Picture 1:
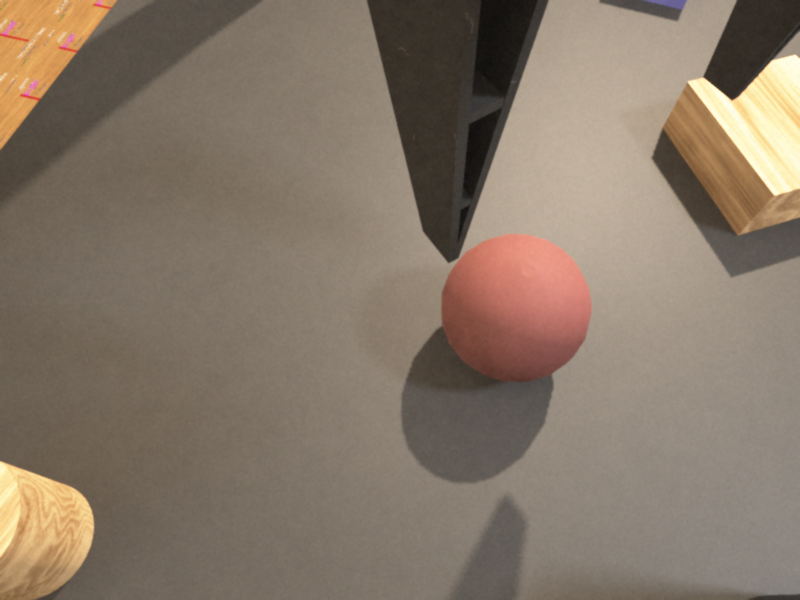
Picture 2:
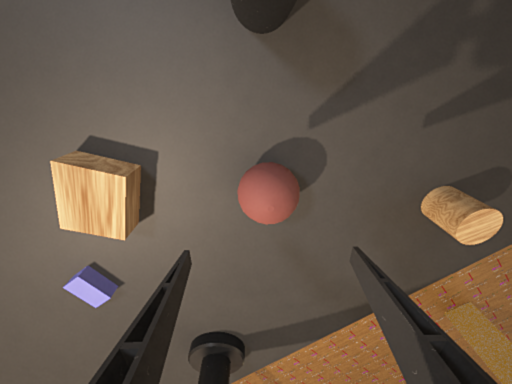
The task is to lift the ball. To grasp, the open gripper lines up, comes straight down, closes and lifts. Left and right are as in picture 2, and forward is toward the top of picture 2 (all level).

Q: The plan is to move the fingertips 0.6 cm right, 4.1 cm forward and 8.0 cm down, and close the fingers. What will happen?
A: The fingers miss it, and close on air.
